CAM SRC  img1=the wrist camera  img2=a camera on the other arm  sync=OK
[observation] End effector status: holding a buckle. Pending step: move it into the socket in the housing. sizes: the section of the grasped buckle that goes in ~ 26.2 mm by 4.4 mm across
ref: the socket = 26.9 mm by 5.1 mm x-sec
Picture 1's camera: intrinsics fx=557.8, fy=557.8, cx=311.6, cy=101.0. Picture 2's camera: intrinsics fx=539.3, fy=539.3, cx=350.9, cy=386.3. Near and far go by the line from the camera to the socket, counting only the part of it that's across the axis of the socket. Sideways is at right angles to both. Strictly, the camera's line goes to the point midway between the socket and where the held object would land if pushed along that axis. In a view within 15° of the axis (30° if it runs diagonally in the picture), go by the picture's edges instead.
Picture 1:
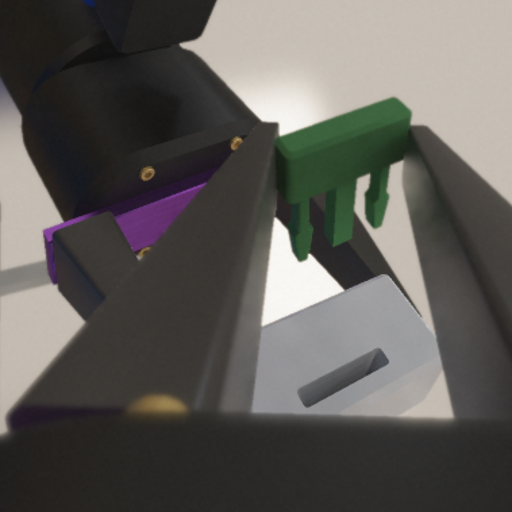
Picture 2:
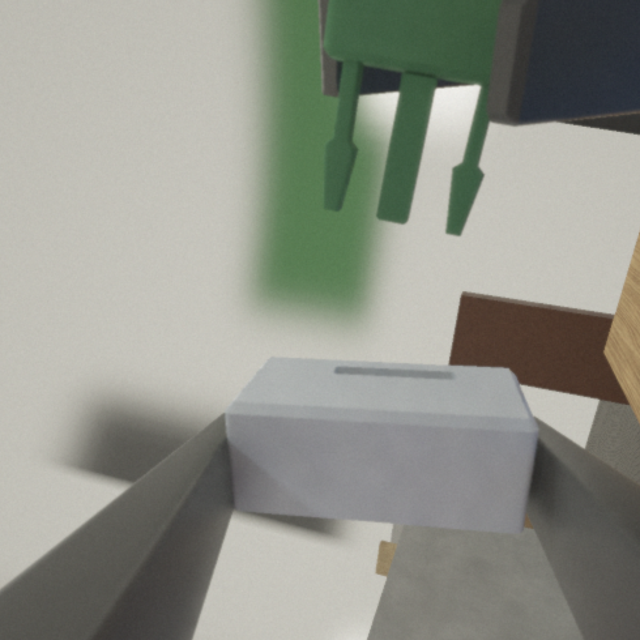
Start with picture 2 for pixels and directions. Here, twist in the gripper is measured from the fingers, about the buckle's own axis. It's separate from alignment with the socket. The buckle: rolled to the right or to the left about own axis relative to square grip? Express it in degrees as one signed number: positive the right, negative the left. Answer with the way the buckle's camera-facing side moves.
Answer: 30
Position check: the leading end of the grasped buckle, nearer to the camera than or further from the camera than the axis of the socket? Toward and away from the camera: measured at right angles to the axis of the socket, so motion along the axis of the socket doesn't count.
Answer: Nearer
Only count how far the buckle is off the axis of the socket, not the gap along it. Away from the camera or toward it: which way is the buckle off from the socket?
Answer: toward
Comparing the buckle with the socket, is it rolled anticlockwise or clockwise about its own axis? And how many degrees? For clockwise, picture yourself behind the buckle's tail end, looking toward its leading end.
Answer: Clockwise, 2 degrees
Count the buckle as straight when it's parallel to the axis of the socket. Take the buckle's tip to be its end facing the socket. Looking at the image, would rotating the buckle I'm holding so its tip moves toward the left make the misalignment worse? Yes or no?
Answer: Yes
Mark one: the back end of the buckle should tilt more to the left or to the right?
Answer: left
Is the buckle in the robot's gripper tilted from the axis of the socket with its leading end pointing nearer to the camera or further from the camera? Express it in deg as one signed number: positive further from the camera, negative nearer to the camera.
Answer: 4
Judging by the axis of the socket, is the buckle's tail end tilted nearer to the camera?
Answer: Yes
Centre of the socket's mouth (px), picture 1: (344, 376)
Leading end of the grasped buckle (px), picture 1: (337, 237)
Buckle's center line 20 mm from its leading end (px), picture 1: (341, 180)
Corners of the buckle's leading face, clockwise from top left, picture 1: (290, 250), (373, 214), (382, 225), (299, 263)
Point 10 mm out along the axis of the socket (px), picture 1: (353, 355)
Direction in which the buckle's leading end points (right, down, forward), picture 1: [-0.02, 0.79, 0.61]
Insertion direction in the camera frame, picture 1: [-0.19, 0.80, 0.57]
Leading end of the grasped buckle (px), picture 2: (392, 220)
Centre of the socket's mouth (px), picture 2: (393, 372)
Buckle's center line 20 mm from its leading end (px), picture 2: (418, 88)
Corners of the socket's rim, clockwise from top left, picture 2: (336, 366), (454, 371), (455, 380), (332, 373)
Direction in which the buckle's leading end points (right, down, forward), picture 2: [-0.17, 0.88, 0.44]
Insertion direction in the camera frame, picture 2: [-0.01, 0.93, 0.37]
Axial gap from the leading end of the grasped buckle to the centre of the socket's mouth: 34.1 mm
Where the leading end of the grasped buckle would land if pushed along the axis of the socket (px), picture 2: (386, 404)
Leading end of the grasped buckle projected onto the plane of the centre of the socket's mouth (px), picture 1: (311, 318)
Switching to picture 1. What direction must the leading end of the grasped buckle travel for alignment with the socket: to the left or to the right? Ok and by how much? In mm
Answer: Right, 13.6 mm
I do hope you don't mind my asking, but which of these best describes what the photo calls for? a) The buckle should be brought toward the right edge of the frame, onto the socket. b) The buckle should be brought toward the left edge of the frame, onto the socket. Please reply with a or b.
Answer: a
